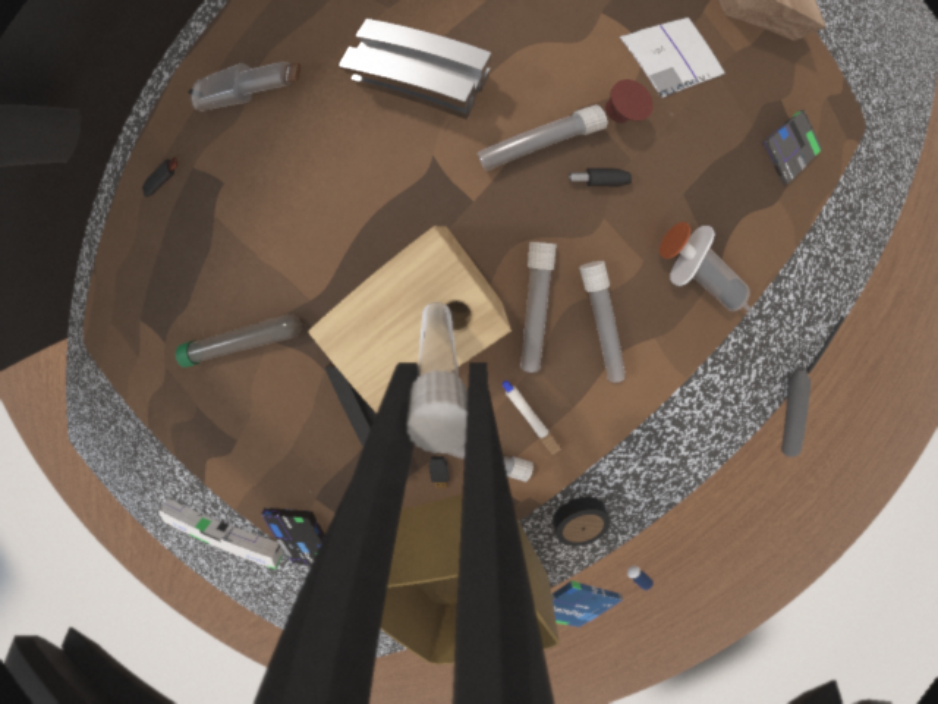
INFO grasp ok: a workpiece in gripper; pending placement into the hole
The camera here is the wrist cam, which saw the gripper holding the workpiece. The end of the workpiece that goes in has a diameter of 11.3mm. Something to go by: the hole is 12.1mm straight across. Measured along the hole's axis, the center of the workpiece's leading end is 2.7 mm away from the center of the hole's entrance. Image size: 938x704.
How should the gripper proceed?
Tilt the workpiece's rear end 7° left and 6° up in the image, pivoting on its tip. Move the workpiece 7.6 mm right and 1.2 mm down in the image. Then push it straight in.
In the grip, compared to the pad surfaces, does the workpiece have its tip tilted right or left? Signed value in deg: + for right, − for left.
-7
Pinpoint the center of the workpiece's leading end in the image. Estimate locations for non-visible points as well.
(436, 315)
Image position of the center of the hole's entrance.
(456, 316)
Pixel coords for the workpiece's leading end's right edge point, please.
(449, 314)
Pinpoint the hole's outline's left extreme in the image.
(441, 316)
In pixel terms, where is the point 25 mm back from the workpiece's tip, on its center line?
(437, 340)
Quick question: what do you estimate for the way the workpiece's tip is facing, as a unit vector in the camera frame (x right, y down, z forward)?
[-0.11, -0.42, 0.90]
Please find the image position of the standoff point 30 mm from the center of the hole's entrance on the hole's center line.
(451, 339)
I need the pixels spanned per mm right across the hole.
2.5
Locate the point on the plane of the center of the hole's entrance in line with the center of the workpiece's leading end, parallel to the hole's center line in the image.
(437, 313)
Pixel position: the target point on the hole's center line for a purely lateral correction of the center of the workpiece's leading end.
(456, 317)
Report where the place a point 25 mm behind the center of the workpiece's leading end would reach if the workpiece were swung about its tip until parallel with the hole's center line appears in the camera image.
(428, 333)
